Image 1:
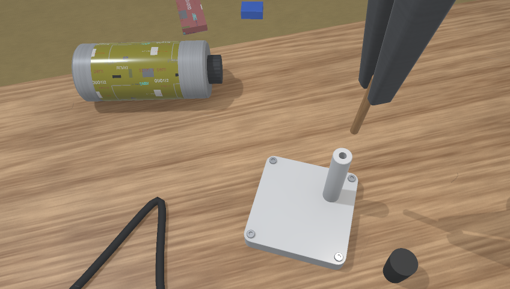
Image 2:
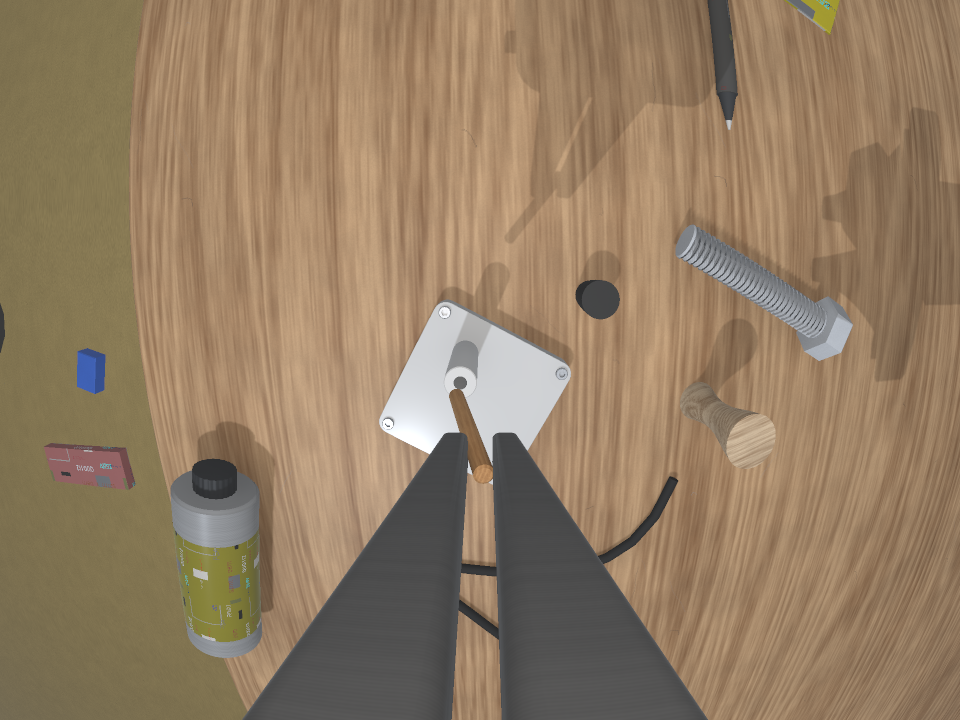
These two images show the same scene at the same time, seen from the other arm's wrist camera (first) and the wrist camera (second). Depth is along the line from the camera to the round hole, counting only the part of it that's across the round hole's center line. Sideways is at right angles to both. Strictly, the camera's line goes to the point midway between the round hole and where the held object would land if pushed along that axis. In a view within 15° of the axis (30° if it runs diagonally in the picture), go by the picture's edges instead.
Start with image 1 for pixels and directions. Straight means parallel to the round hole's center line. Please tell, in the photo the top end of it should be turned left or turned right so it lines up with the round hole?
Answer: left
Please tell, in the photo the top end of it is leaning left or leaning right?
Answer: right
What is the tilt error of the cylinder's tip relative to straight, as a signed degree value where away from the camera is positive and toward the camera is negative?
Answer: +9.3°
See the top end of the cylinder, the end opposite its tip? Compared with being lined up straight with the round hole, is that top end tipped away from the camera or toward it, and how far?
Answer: Toward the camera, 9.3 degrees.
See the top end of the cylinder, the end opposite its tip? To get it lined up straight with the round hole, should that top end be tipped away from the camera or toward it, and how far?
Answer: Away from the camera, 9.3 degrees.
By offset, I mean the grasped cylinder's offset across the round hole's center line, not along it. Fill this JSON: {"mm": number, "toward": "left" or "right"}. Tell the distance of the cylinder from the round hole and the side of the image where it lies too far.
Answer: {"mm": 2.2, "toward": "right"}
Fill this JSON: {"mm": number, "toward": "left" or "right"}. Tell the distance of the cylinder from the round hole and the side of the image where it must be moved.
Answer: {"mm": 2.2, "toward": "left"}
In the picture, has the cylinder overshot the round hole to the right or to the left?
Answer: It has overshot to the right.
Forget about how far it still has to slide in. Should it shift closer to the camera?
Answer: Yes
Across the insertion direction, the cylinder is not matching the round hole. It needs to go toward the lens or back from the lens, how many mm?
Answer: Toward the lens, 1.6 mm.
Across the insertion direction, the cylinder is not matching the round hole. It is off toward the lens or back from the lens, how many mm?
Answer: Back from the lens, 1.6 mm.
